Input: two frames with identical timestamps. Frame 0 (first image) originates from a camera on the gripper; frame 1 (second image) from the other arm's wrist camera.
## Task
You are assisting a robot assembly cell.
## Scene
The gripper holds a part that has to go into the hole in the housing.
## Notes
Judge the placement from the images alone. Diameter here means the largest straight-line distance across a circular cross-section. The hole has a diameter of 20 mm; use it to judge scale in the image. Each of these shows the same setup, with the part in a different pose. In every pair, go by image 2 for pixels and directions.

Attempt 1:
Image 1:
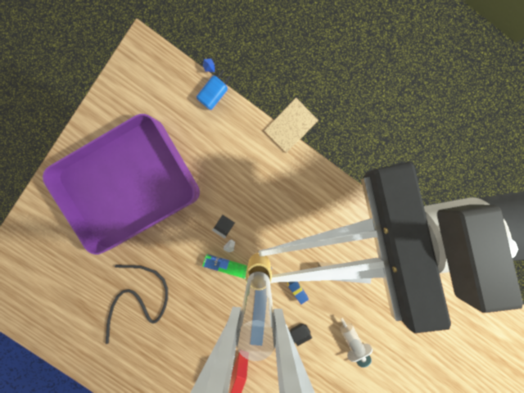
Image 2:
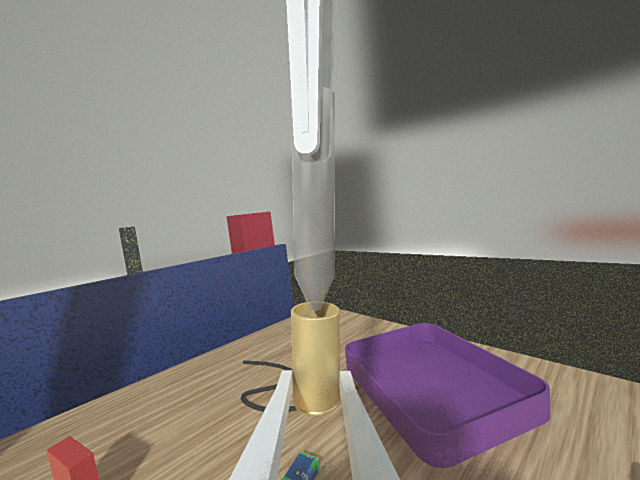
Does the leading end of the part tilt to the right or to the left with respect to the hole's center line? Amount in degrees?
0.0°
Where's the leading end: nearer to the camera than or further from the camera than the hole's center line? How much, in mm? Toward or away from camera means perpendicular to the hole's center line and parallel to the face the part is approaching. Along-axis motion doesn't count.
0.0 mm
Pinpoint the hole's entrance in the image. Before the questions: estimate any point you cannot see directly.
[315, 309]
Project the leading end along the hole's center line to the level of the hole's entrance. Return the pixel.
[315, 309]
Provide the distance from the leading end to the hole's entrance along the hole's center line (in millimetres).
0.1 mm

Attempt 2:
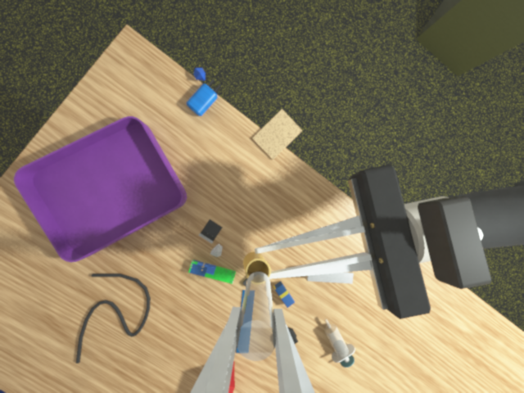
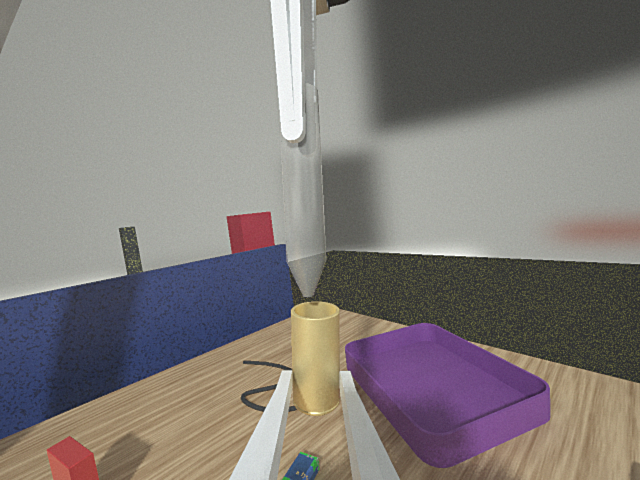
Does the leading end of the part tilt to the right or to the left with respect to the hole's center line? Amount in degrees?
Right, 2.0°
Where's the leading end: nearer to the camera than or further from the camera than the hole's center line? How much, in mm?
Further, 0.9 mm
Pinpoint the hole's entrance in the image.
[315, 309]
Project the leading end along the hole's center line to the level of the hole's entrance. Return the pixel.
[308, 308]
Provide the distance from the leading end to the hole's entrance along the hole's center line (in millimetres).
6.3 mm

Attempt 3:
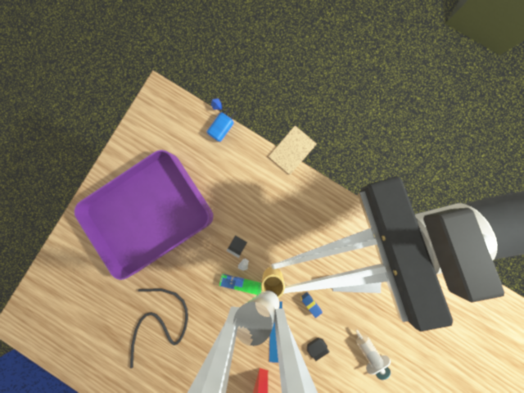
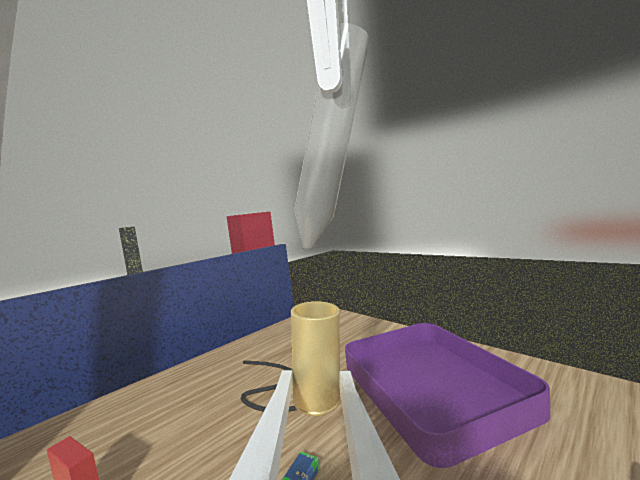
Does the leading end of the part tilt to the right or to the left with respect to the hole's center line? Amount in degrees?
Left, 11.8°
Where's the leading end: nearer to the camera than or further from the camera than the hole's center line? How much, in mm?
Further, 5.1 mm
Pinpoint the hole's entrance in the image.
[315, 309]
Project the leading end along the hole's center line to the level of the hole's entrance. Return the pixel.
[308, 305]
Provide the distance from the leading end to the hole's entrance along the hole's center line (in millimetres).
28.6 mm

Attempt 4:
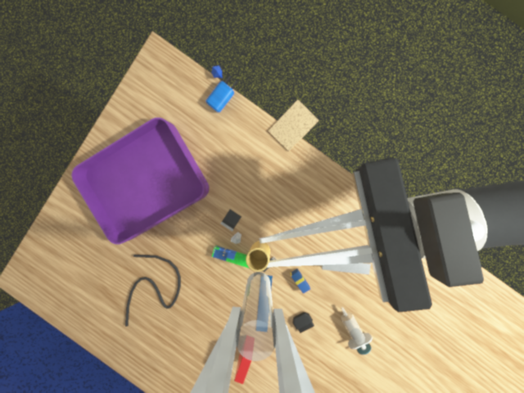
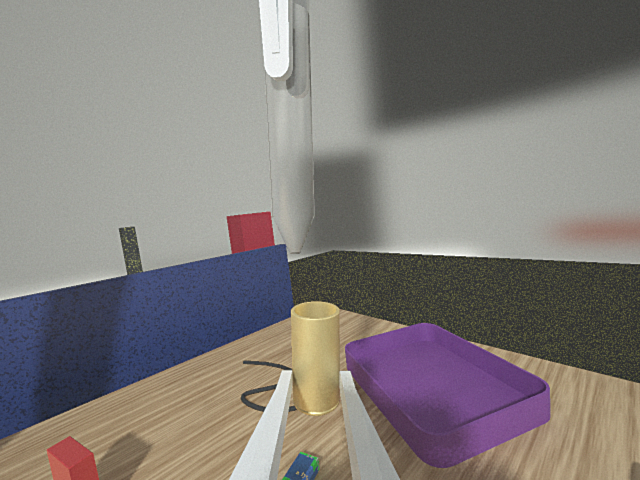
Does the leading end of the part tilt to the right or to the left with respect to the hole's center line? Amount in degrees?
Right, 0.9°
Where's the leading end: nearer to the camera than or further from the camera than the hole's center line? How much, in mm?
Nearer, 0.7 mm
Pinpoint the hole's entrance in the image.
[315, 309]
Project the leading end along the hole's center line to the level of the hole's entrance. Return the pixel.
[296, 310]
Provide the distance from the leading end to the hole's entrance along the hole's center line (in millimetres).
27.5 mm
